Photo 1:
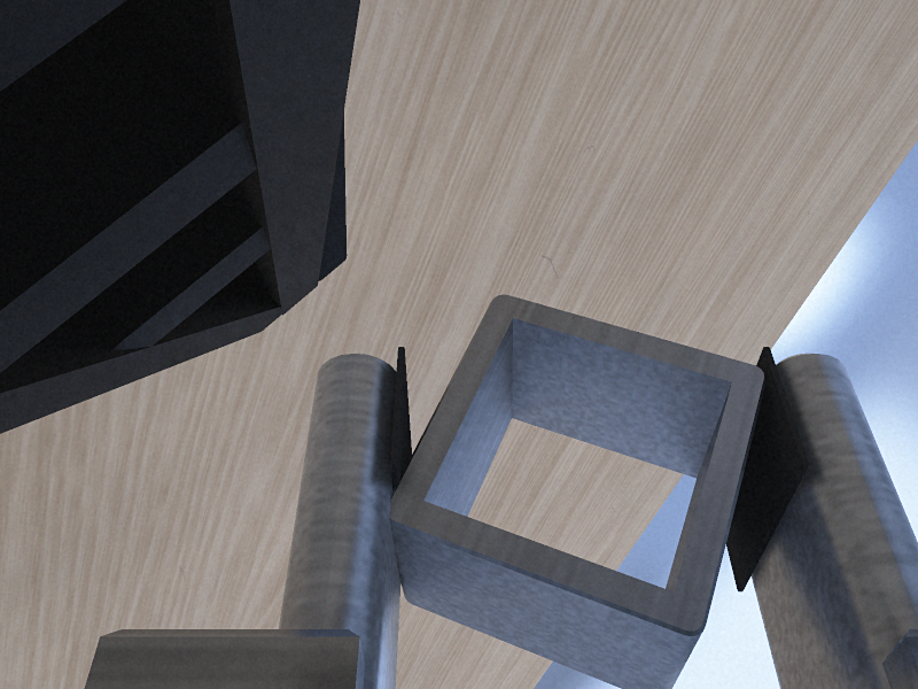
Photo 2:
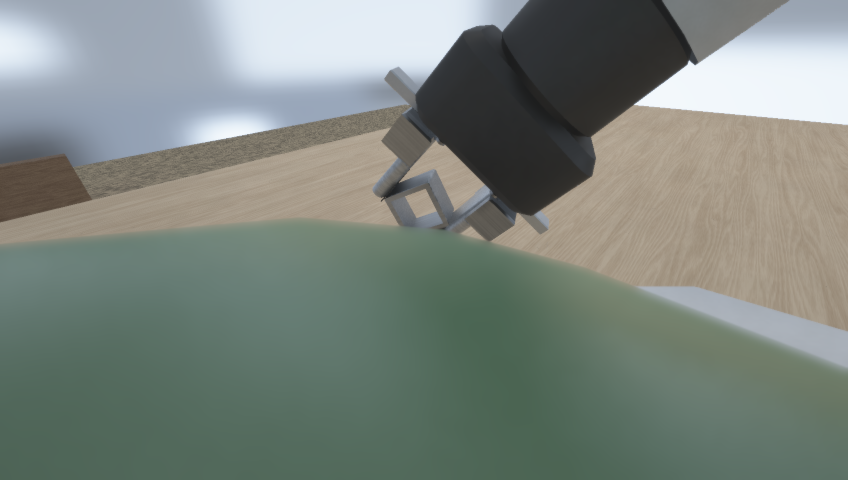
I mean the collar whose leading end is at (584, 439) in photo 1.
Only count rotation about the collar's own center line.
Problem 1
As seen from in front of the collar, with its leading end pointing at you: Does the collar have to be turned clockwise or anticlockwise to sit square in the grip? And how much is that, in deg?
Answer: anticlockwise, 23°
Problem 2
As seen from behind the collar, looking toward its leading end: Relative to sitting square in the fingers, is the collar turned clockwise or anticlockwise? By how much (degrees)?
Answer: anticlockwise, 23°
